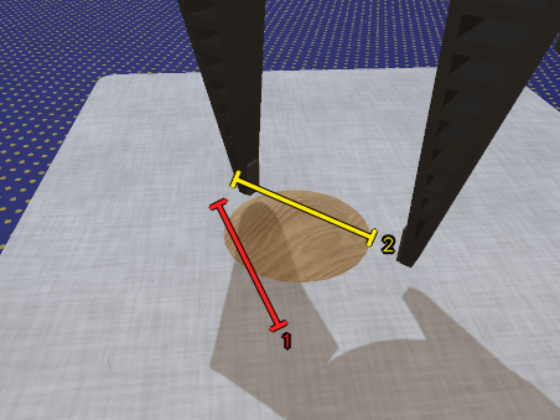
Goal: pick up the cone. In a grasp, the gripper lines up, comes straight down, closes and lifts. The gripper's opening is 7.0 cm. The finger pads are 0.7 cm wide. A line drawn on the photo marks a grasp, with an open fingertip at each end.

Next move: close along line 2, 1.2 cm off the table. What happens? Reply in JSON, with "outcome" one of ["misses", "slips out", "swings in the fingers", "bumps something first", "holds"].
{"outcome": "slips out"}
